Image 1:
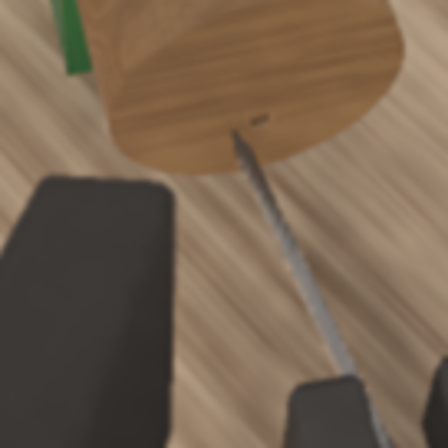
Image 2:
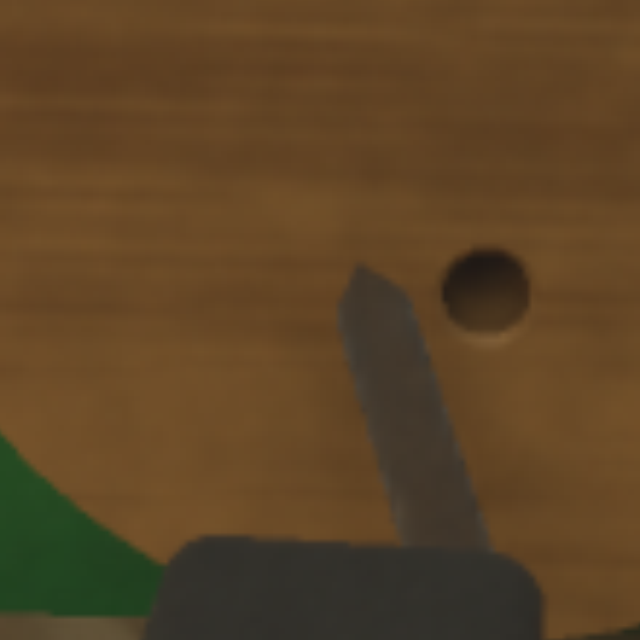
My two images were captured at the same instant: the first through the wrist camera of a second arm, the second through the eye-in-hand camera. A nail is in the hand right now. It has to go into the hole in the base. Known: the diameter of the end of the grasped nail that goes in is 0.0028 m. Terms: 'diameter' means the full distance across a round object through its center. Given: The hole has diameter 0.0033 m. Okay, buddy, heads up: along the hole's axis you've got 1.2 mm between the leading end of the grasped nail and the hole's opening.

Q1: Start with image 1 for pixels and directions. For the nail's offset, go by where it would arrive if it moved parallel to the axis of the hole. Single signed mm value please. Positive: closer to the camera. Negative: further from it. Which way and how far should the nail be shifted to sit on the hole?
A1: -2.3
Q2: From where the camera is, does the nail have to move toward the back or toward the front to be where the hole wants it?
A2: back
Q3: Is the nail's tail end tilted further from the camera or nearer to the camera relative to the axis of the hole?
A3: Further
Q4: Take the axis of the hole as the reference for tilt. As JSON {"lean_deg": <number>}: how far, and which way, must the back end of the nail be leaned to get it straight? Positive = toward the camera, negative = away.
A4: {"lean_deg": 2.6}
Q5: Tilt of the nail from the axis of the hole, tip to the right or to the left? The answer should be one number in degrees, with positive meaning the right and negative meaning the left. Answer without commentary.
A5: -7.9
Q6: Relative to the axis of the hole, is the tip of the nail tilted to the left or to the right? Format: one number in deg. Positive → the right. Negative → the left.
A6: -7.9
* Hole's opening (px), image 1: [260, 121]
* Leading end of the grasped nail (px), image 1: [233, 130]
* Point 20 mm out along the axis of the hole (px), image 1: [297, 239]
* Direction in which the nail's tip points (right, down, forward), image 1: [-0.42, -0.70, 0.57]
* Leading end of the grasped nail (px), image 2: [360, 269]
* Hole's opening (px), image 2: [486, 296]
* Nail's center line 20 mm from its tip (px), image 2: [437, 515]
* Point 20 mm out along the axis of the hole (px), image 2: [491, 533]
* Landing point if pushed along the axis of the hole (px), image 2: [360, 256]
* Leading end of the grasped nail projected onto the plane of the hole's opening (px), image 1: [231, 123]
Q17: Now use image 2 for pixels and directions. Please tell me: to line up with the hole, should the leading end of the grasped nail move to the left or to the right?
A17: Right
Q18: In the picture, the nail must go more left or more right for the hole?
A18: More right
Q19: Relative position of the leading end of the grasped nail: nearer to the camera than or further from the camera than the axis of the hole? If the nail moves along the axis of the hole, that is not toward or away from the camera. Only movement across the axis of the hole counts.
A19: Nearer
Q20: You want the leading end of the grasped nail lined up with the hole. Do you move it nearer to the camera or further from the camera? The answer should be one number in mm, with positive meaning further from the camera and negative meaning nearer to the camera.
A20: 1.5
